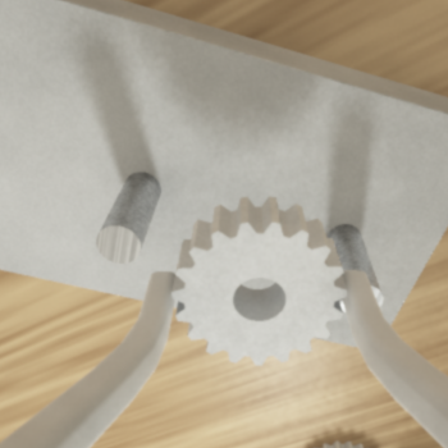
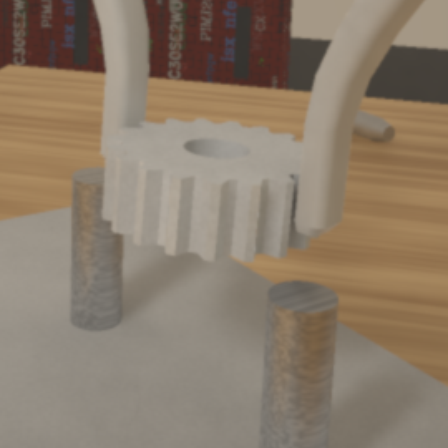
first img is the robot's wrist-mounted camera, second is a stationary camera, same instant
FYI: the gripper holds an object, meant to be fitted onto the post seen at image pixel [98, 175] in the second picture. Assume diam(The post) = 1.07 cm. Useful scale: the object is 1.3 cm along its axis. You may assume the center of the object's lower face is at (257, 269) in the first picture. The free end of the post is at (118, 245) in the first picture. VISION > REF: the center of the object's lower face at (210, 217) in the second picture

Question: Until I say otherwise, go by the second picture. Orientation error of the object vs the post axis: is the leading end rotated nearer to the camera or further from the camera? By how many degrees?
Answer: 1 degree nearer
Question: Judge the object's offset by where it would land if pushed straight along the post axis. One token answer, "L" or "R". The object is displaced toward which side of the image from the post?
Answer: R
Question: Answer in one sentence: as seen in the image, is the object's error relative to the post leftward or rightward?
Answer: Its error is rightward.
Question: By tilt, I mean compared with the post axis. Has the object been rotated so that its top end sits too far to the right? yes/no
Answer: yes
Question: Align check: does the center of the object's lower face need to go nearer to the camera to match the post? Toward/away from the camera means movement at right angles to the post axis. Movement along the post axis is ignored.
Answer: No
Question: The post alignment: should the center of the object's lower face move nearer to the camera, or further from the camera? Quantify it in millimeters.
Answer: 26 mm further
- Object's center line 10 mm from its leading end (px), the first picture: (259, 293)
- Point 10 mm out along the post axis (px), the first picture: (108, 268)
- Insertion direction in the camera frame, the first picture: [0.01, -0.56, 0.83]
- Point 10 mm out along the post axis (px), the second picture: (99, 128)
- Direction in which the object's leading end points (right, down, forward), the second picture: [-0.08, 0.98, 0.18]
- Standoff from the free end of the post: 2 mm
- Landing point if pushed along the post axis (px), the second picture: (210, 227)
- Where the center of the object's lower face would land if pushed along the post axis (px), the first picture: (257, 265)
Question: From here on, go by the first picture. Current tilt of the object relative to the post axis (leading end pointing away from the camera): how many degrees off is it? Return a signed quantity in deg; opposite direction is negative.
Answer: 2
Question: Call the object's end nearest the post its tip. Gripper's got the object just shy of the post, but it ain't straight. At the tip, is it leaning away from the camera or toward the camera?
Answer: Away
